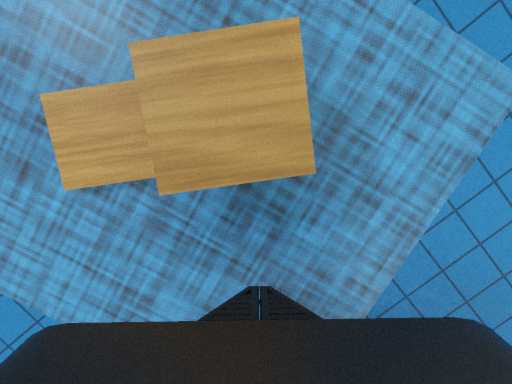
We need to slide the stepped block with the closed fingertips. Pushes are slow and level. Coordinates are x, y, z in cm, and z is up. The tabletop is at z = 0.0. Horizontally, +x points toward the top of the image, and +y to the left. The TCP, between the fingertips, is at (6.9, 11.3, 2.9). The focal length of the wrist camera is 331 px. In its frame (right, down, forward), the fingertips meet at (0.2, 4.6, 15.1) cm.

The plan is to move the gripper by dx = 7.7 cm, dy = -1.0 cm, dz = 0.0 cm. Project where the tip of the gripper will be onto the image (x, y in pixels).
(283, 120)

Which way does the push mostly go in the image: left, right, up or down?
up

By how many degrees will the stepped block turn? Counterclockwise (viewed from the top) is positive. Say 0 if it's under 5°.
18

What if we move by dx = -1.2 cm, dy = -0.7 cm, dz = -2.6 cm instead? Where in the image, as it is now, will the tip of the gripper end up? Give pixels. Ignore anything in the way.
(271, 288)

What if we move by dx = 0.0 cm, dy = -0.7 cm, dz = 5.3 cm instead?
(283, 378)
